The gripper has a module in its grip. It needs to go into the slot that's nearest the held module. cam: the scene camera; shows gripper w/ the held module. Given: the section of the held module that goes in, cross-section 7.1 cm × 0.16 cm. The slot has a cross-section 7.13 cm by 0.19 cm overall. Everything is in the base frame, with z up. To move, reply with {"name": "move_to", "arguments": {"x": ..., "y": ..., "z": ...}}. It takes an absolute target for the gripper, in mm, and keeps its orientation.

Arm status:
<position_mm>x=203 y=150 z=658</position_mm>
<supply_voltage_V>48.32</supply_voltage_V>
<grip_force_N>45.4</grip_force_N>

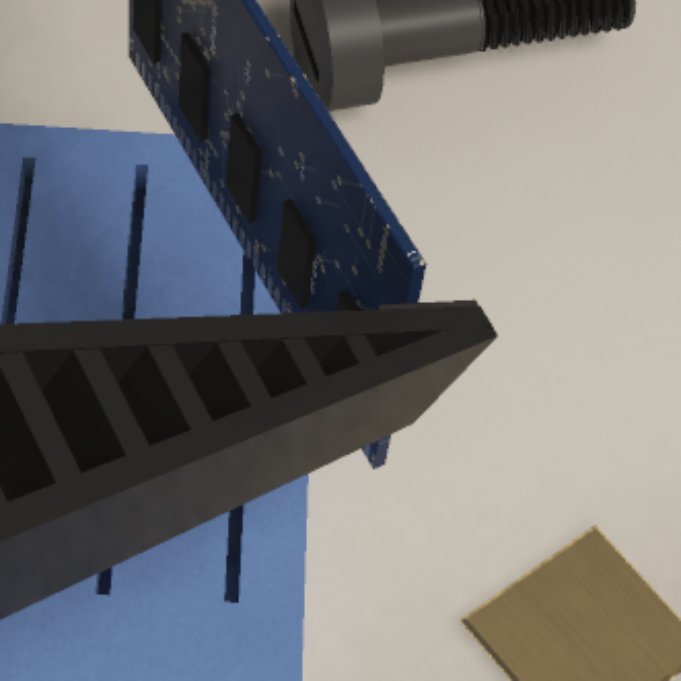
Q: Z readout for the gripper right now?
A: 658 mm

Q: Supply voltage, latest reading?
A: 48.32 V

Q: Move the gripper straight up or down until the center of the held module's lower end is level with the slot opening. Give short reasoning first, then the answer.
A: Now at x=203 y=150 z=658
Move by x=0 y=0 z=-32
x: 203 + 0 = 203
y: 150 + 0 = 150
z: 658 - 32 = 626
Final answer: {"name": "move_to", "arguments": {"x": 203, "y": 150, "z": 626}}

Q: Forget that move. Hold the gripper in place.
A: {"name": "move_to", "arguments": {"x": 203, "y": 150, "z": 658}}
